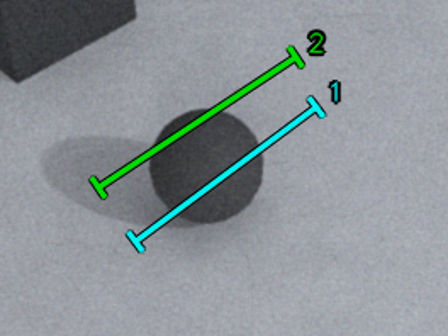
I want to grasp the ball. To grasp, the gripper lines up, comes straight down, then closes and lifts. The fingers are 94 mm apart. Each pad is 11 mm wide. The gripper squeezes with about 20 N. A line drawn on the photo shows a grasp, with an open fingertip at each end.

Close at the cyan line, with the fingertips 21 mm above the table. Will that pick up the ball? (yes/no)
yes
